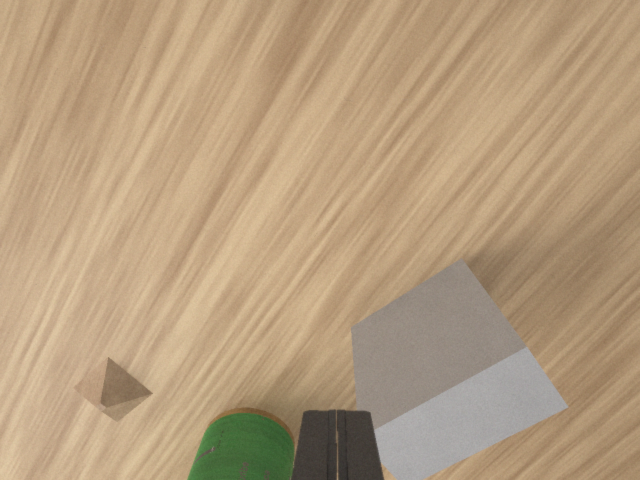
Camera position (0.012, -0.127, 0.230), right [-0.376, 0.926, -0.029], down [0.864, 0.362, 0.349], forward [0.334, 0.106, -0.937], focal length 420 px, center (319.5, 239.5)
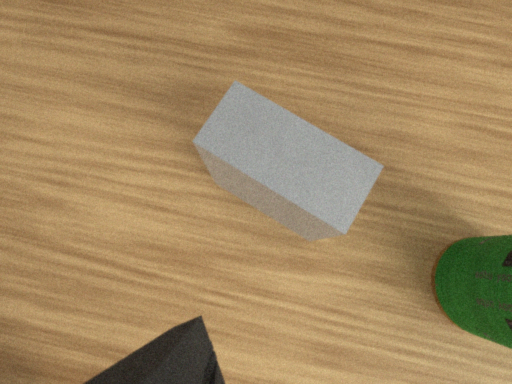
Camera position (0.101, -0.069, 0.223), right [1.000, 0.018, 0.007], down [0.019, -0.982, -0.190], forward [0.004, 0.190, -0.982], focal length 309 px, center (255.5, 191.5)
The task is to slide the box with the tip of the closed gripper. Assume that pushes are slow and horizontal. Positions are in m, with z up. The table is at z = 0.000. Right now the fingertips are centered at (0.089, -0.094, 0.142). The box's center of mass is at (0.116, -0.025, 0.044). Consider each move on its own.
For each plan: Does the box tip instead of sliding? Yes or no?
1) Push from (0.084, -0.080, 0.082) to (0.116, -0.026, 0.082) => Yes
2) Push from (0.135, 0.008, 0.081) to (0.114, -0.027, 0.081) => Yes
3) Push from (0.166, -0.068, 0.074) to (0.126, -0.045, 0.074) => No
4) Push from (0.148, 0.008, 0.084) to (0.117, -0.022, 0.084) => Yes
